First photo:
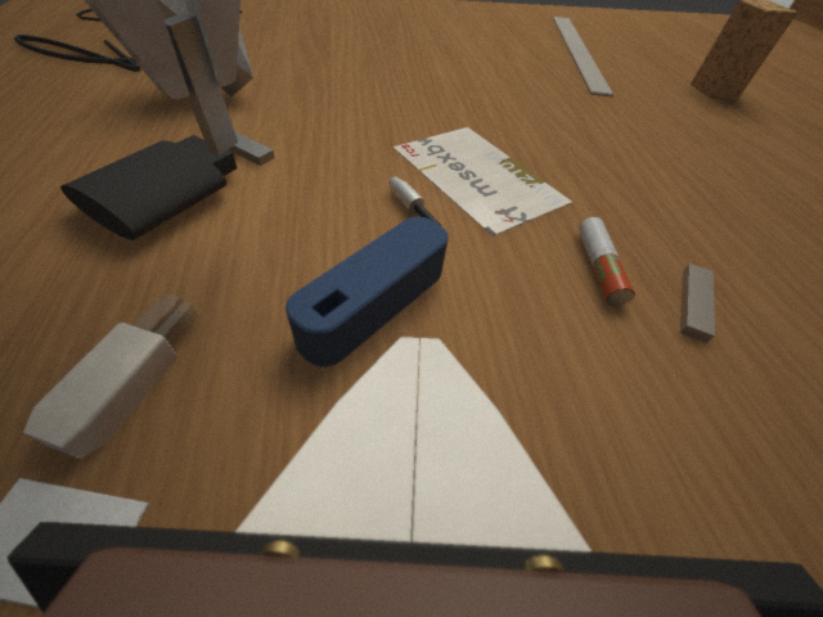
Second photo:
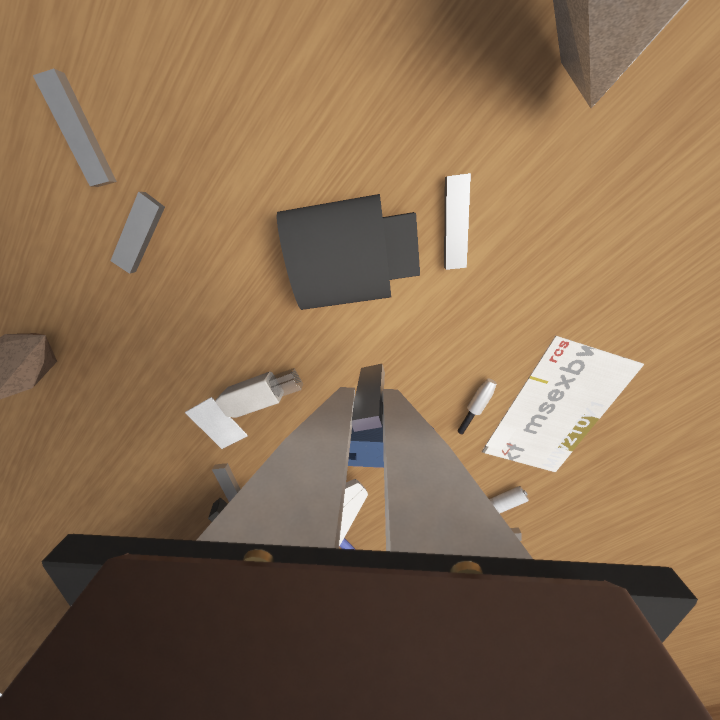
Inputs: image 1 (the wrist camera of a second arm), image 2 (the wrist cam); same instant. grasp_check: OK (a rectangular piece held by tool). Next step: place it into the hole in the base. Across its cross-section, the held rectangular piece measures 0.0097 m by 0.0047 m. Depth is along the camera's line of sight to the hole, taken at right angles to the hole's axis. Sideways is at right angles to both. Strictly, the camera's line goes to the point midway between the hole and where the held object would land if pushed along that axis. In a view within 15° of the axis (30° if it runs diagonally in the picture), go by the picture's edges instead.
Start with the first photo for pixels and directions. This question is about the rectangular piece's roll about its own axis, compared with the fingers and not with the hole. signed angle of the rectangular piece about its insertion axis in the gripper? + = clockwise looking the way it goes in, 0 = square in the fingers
-17°
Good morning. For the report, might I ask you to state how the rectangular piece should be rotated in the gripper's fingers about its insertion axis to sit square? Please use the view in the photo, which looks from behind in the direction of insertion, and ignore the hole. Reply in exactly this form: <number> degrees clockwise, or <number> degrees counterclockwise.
17 degrees clockwise
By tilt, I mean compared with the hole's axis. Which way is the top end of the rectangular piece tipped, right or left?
It's tipped left.
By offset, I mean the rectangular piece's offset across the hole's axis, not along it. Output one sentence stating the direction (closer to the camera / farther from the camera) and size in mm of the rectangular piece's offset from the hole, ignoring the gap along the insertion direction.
The rectangular piece is 66.4 mm farther from the camera.
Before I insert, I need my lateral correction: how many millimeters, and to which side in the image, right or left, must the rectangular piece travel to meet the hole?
21.2 mm, right
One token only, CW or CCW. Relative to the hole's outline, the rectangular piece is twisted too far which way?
CCW
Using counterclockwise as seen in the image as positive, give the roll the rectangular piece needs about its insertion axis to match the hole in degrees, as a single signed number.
-17
